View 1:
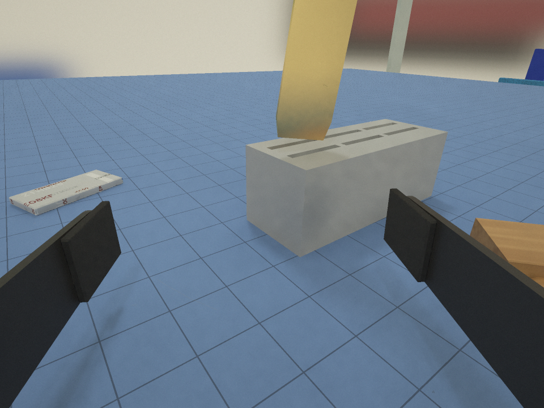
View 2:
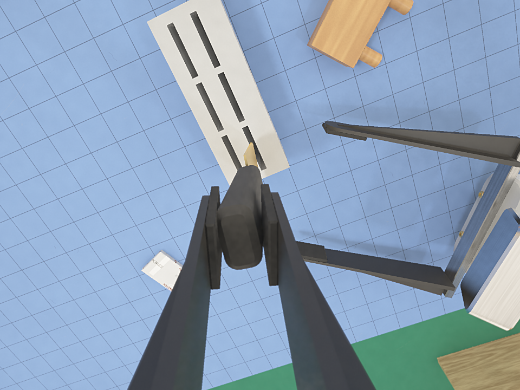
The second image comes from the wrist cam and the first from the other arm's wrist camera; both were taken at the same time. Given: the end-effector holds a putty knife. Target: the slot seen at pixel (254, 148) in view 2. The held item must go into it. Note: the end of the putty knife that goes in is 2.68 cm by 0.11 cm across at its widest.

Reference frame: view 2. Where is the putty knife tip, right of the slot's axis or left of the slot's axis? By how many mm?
right, 0.6 mm
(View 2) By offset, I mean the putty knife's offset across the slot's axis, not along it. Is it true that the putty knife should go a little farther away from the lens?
No
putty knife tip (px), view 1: (301, 138)
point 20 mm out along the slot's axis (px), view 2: (255, 158)
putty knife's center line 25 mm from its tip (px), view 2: (255, 170)
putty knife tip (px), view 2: (256, 162)
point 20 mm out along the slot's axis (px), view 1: (319, 103)
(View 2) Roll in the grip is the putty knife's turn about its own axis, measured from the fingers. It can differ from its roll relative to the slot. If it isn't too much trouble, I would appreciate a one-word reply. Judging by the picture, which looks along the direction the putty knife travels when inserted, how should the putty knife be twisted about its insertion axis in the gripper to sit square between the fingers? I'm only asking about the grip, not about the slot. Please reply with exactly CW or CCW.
CW
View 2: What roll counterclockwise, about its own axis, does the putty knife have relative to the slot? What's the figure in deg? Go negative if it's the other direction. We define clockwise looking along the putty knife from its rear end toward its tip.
-11
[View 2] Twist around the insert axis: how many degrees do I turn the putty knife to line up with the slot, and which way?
11°, counterclockwise
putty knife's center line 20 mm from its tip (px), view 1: (310, 89)
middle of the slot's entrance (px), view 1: (315, 150)
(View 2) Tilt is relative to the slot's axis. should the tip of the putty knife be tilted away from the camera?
no
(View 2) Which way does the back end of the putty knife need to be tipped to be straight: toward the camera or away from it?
The back end needs to be tipped away from the camera.
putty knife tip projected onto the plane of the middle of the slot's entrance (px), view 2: (256, 159)
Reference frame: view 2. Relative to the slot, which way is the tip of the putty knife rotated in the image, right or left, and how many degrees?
Right, 3 degrees
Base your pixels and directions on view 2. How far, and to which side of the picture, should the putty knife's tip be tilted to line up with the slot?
3° to the left
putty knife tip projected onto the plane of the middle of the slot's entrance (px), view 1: (300, 152)
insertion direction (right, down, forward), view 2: [-0.03, -0.39, 0.92]
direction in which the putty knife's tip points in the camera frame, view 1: [-0.15, 0.93, 0.35]
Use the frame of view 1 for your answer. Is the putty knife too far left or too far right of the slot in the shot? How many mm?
Left, 6.3 mm
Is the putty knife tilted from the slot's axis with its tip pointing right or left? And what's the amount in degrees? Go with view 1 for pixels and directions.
left, 7°
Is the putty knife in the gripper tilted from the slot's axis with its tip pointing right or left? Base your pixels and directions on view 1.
left
